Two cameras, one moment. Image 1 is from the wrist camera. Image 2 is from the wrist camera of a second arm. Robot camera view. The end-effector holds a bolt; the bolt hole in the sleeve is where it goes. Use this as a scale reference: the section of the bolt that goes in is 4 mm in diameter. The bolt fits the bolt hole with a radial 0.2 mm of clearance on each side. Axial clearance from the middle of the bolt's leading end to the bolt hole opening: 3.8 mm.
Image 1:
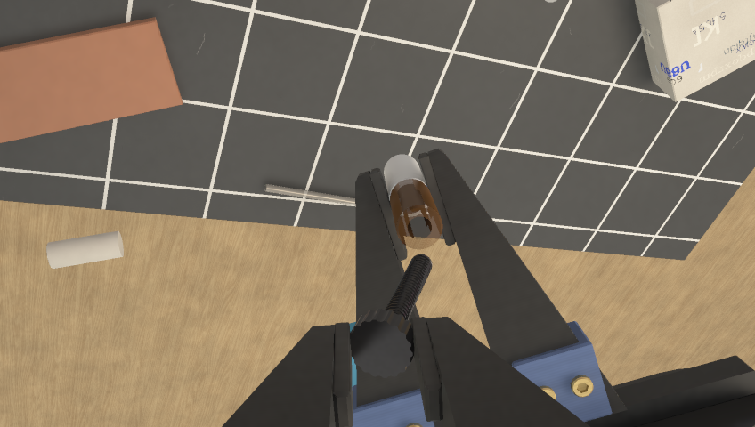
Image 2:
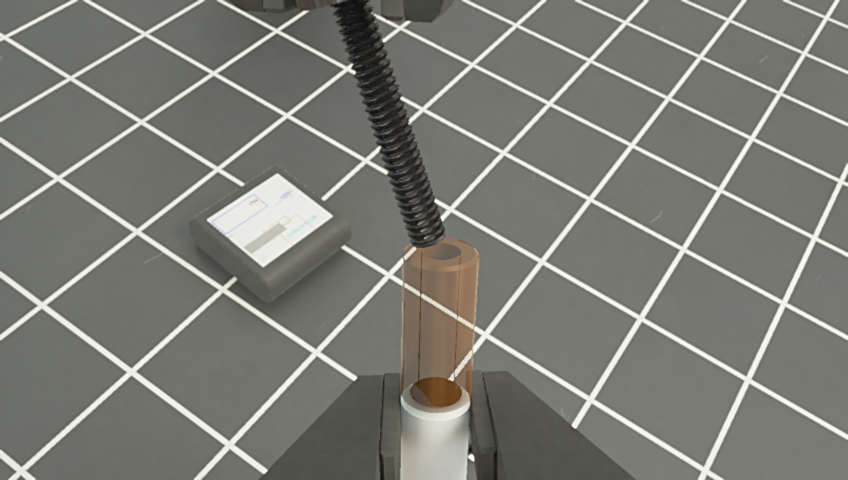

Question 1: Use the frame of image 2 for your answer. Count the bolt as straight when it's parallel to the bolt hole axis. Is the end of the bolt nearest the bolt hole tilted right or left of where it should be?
right

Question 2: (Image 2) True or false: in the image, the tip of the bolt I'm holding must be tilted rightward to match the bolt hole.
False
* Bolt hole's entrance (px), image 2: (441, 251)
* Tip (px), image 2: (428, 239)
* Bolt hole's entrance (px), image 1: (419, 228)
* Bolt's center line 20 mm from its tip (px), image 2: (367, 53)
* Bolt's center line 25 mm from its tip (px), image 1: (386, 335)
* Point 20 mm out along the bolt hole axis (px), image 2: (447, 72)

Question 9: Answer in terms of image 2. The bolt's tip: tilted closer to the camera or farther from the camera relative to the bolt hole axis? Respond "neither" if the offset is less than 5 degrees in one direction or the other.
neither
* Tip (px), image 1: (421, 263)
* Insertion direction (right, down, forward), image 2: [-0.03, 0.91, 0.42]
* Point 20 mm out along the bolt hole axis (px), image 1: (432, 269)
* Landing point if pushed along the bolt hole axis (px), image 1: (419, 256)
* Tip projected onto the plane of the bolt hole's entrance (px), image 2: (428, 272)

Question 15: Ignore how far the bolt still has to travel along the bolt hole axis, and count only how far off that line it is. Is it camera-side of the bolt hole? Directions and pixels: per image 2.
Yes.

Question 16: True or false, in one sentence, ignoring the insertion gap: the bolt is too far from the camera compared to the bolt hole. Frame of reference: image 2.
False, it is not too far from the camera.
